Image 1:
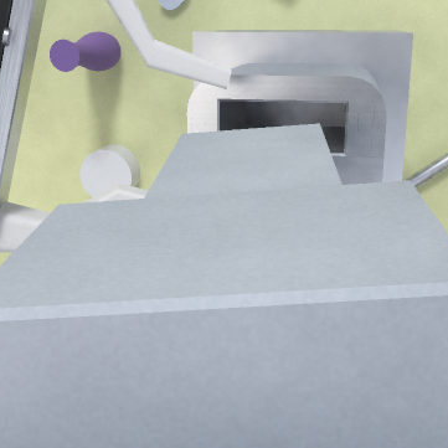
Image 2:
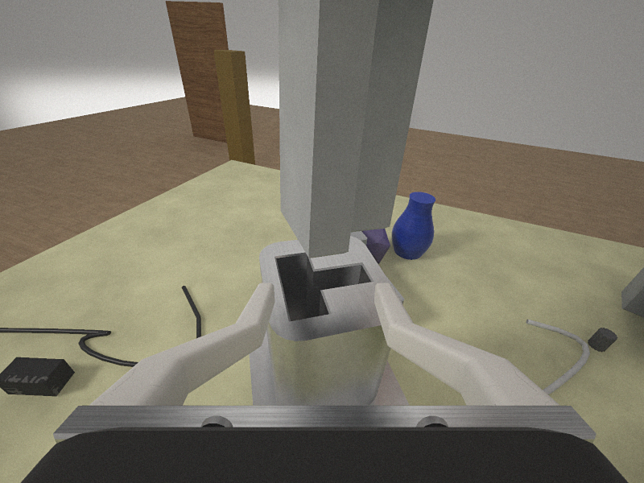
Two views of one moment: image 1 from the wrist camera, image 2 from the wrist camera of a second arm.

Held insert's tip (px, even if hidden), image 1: [255, 194]
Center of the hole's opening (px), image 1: [280, 165]
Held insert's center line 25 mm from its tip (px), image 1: [253, 220]
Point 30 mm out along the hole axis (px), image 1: [271, 185]
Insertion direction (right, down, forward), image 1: [0.14, -0.31, 0.94]
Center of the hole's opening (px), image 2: [326, 277]
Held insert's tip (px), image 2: [340, 228]
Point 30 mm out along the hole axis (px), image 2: [330, 222]
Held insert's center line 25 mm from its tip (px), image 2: [346, 164]
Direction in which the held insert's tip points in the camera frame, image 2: [-0.06, 0.87, 0.49]
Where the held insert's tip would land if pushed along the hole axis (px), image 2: [334, 283]
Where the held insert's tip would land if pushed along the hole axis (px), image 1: [266, 173]
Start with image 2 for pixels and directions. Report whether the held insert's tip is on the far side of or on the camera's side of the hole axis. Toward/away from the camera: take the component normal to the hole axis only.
Camera's side
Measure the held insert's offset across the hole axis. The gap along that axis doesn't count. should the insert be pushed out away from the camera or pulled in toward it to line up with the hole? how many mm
pushed out away from the camera, 3.3 mm
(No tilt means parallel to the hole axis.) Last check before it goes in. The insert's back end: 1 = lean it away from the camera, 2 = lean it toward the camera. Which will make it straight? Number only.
2
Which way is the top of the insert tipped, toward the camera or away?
away
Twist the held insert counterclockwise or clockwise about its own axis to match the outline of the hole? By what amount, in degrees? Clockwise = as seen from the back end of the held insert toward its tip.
4.6 deg clockwise
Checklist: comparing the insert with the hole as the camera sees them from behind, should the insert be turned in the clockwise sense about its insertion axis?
Yes
